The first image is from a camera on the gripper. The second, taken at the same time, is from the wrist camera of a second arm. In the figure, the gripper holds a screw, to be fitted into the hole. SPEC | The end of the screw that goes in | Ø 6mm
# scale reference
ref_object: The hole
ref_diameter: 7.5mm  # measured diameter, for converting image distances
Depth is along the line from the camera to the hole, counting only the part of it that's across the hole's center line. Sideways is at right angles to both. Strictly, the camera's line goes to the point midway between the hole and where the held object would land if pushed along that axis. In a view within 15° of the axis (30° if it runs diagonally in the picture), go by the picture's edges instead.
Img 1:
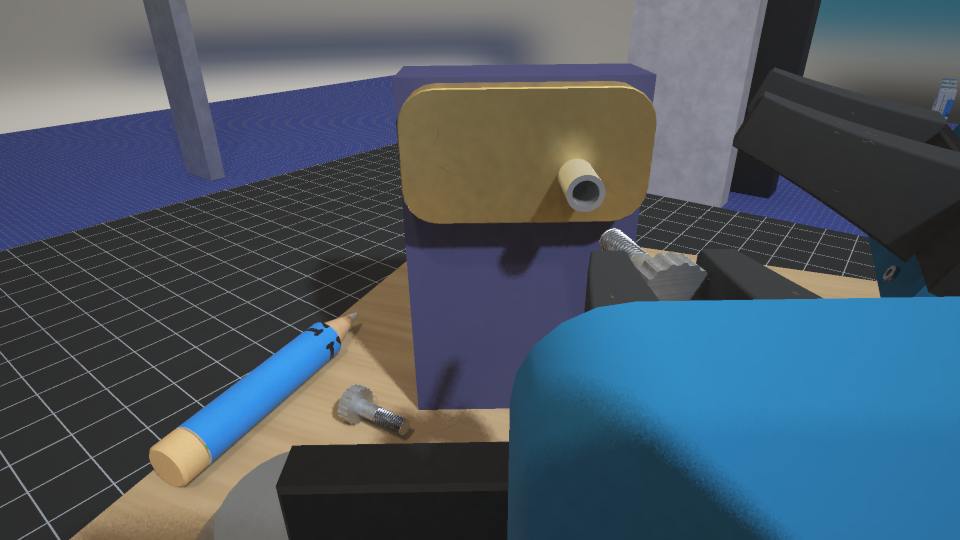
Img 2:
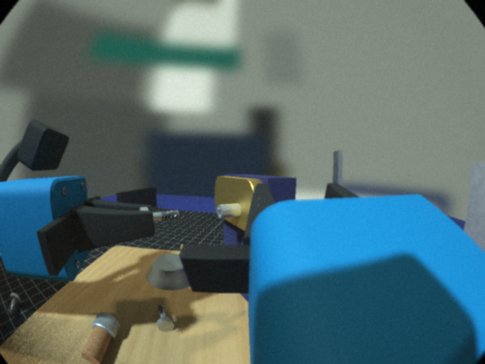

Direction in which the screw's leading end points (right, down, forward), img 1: [-0.21, -0.44, 0.88]
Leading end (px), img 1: [611, 240]
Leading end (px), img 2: [177, 214]
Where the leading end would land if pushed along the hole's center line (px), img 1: [584, 192]
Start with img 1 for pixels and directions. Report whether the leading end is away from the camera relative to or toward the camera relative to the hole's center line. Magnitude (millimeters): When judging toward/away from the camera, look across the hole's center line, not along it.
Toward, 0.7 mm
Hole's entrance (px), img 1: [585, 193]
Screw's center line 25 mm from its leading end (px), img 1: [669, 294]
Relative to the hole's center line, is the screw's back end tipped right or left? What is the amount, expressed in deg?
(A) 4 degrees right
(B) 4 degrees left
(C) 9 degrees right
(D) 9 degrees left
C
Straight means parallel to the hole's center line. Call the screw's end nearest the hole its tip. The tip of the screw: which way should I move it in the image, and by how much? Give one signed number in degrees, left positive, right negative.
-9°
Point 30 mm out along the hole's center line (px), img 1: [610, 237]
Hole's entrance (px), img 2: [219, 211]
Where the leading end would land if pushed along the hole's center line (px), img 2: [219, 210]
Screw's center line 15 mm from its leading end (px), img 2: [157, 216]
